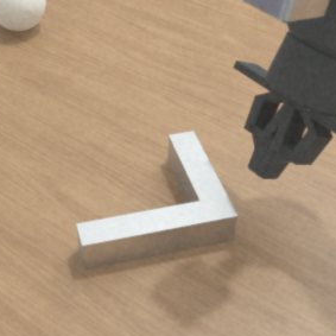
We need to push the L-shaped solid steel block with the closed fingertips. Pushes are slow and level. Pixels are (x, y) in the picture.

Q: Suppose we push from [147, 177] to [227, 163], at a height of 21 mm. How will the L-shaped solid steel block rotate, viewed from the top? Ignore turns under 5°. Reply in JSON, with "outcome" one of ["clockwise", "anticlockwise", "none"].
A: {"outcome": "clockwise"}
